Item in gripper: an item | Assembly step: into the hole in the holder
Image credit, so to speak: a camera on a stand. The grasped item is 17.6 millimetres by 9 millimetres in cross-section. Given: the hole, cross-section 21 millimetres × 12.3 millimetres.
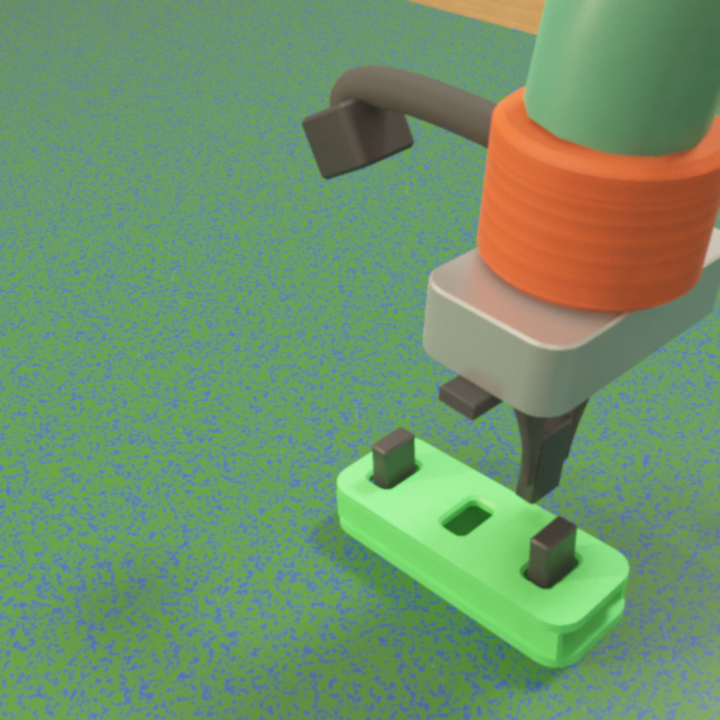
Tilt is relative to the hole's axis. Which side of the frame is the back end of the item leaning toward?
Right

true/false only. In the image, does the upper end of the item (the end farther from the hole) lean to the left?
false

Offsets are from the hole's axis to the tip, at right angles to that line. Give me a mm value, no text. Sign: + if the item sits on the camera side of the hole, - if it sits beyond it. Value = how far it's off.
-4

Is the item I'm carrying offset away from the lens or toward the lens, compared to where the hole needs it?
It's offset away from the lens.

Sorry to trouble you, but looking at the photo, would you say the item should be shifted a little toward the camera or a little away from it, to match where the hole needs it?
toward

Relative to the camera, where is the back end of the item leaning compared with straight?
Toward the camera

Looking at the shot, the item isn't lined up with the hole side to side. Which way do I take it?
Left

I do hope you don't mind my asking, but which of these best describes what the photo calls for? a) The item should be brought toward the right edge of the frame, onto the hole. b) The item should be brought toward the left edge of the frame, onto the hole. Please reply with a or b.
b
